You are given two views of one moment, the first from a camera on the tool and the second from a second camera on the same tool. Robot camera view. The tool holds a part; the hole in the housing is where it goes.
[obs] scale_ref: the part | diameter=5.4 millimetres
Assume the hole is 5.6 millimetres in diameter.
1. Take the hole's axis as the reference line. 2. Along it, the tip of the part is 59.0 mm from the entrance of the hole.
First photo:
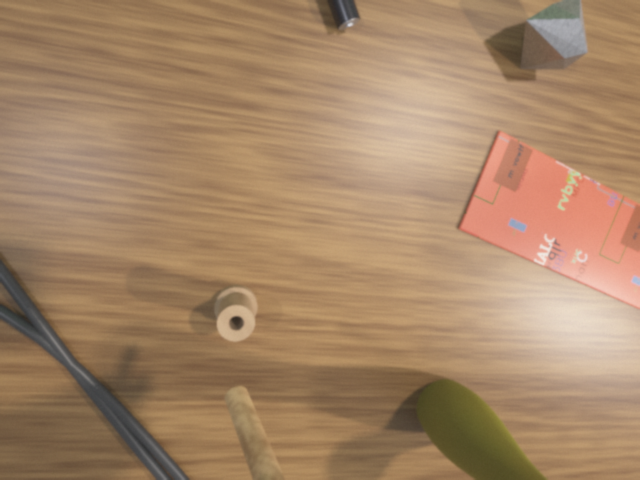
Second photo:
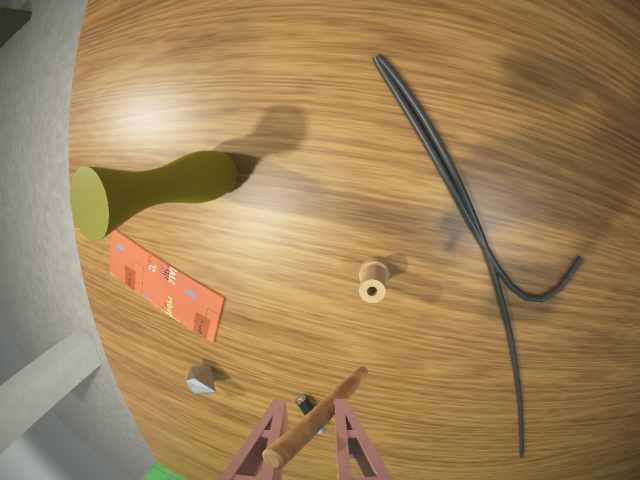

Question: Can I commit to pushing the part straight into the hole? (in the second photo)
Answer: Not yet. Swing the part's back end 15.7 degrees right and 18.0 degrees to the far side, pivoting on its tip. Move the part 2.3 mm to the near side. Then guide it straight in.
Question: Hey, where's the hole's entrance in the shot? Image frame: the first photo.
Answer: [236, 323]
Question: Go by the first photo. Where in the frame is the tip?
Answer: [235, 393]
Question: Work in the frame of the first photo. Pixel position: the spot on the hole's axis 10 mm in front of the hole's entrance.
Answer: [236, 332]
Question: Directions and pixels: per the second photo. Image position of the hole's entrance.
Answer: [372, 291]
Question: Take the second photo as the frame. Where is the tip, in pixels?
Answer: [362, 371]
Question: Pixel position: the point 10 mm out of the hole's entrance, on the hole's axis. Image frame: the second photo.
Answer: [371, 300]
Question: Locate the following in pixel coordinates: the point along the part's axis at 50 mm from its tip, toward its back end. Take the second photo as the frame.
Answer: [284, 449]
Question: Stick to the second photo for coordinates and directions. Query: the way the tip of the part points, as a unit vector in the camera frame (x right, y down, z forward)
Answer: [0.45, 0.04, 0.89]
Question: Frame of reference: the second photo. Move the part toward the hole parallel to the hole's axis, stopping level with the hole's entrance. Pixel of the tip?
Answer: [372, 295]
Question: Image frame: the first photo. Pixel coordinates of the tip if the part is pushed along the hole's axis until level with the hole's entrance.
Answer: [235, 317]
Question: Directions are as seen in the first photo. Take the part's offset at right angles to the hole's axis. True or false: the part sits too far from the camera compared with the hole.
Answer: False
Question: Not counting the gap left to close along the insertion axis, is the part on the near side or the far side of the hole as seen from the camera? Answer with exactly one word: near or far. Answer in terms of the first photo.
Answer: near
